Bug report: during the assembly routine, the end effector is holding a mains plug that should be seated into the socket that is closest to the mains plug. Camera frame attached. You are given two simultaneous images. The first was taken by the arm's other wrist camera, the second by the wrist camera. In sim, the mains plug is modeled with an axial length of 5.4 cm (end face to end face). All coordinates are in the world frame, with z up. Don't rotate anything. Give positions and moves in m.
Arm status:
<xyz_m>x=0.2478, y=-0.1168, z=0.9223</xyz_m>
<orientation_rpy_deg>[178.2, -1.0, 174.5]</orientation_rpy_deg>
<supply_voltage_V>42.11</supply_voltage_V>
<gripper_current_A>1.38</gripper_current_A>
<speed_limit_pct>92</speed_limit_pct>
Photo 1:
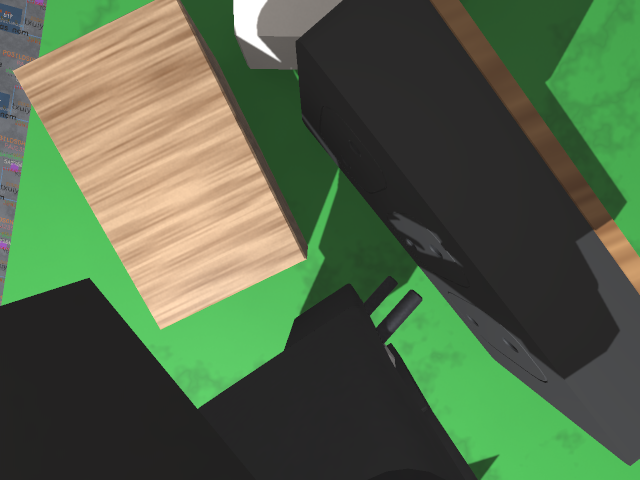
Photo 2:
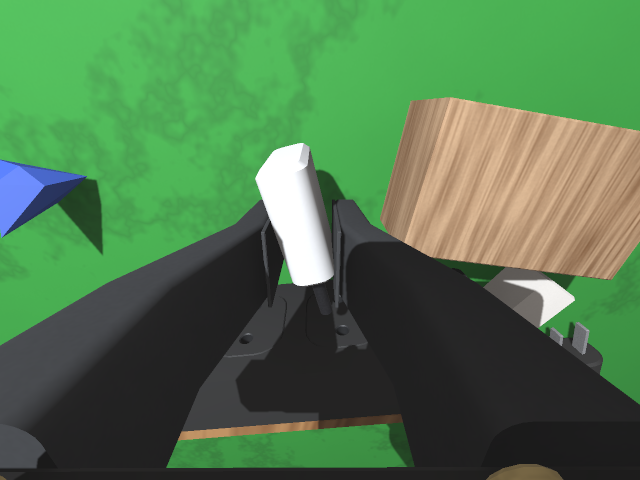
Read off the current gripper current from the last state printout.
1.38 A
